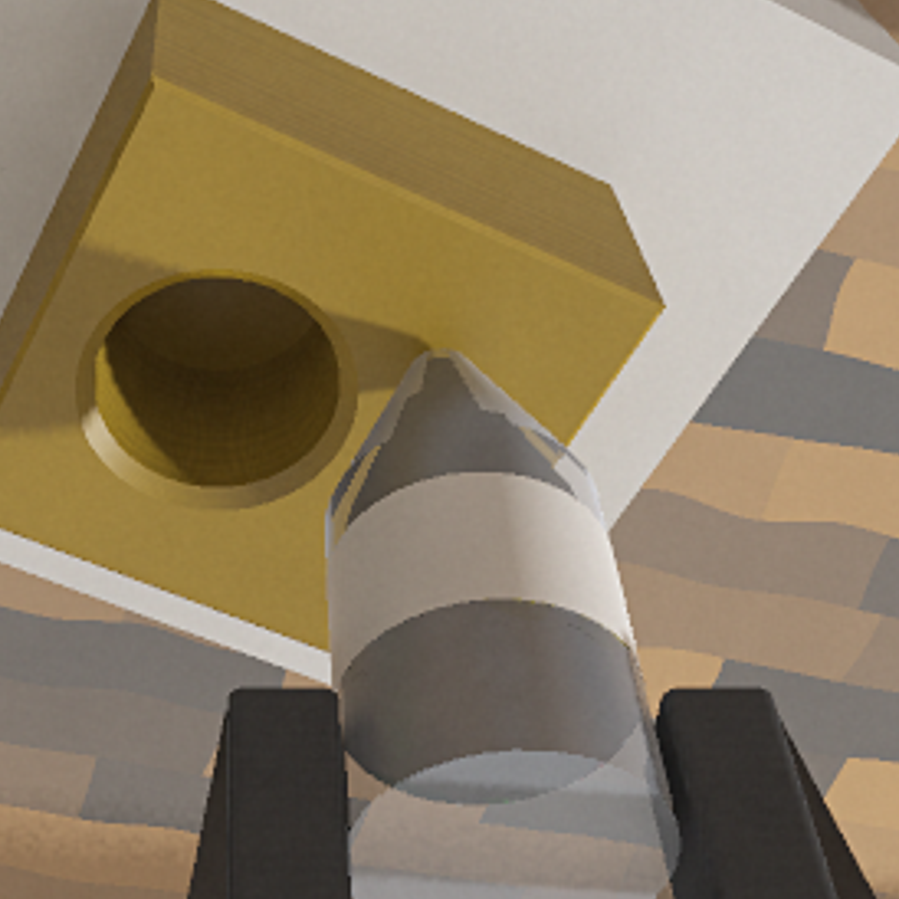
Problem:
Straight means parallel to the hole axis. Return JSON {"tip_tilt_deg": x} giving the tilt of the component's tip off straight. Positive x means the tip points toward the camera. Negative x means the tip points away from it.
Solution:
{"tip_tilt_deg": 7}
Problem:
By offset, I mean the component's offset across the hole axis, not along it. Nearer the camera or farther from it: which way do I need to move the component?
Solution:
Farther from it.
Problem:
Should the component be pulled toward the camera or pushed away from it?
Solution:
pushed
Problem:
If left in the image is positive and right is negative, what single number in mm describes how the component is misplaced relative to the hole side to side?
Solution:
-22 mm
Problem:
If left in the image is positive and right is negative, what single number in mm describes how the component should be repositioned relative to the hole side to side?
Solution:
+22 mm
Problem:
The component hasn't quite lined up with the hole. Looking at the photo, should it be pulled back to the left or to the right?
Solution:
It should be pulled back to the left.
